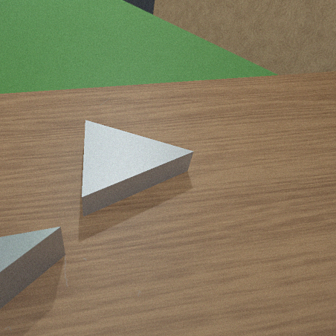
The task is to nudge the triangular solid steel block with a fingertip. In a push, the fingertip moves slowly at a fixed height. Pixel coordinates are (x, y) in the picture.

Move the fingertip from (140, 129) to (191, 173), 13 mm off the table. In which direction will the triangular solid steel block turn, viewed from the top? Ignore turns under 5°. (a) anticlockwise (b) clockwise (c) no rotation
b
